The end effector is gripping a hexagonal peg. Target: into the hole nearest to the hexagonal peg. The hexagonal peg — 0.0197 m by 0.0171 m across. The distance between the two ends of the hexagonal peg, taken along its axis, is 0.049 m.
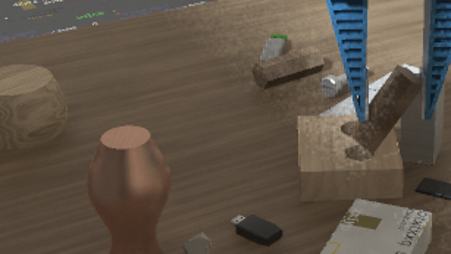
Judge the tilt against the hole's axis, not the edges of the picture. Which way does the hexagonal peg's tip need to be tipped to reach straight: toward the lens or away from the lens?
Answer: Away from the lens, by 6°.
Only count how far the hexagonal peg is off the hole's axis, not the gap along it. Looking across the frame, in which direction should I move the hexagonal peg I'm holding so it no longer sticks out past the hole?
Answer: To the left.
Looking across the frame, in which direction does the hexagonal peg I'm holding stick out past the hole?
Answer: To the right.
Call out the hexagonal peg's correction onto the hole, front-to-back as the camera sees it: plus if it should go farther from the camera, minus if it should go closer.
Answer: +6.6 mm
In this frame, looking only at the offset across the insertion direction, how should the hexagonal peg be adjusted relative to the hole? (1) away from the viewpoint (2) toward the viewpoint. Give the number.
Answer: 1
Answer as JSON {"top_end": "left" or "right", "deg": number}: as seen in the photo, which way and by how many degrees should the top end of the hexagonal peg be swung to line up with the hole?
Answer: {"top_end": "left", "deg": 33}
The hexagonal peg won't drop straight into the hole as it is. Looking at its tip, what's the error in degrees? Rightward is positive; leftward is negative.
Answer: -33°
